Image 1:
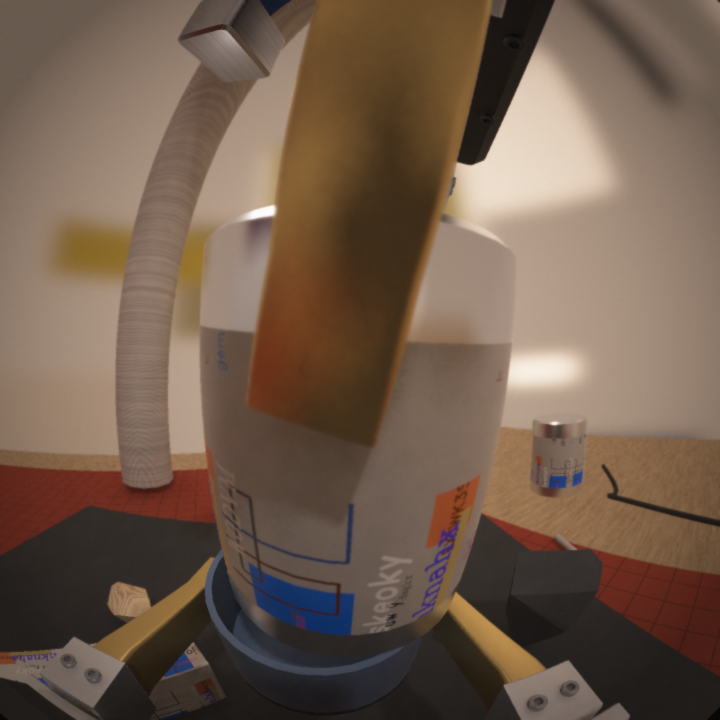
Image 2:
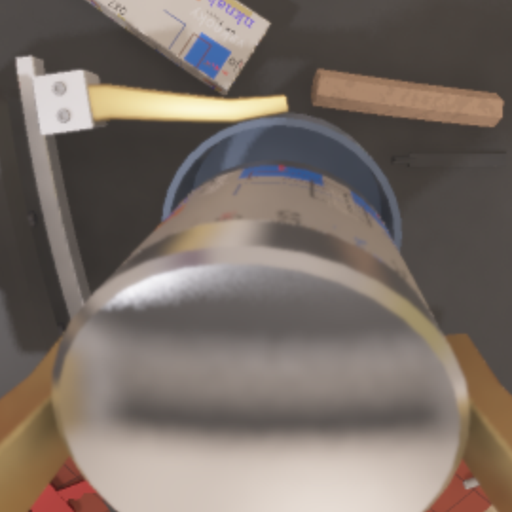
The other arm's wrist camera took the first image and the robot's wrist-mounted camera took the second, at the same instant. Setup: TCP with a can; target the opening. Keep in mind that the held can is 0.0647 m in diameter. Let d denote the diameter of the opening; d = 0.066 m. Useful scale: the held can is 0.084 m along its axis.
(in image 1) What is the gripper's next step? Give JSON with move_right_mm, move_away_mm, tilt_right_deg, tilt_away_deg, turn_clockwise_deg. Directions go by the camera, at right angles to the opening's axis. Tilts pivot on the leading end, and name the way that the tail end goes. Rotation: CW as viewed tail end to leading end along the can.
{"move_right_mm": -7.7, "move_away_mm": 2.5, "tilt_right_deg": -2, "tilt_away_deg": 0, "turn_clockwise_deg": 0}
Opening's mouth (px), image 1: (318, 577)
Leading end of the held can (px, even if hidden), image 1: (343, 566)
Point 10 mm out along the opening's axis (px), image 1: (316, 556)
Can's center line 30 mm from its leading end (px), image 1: (348, 482)
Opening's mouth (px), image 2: (280, 235)
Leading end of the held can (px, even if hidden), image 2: (278, 269)
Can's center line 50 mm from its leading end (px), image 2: (267, 347)
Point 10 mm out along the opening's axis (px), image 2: (278, 244)
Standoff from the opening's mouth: 8 mm
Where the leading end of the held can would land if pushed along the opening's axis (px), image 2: (279, 261)
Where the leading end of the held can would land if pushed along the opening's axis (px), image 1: (343, 583)
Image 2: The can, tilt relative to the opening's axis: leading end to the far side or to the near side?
Near side
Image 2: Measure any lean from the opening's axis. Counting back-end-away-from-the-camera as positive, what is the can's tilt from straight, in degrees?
2 degrees
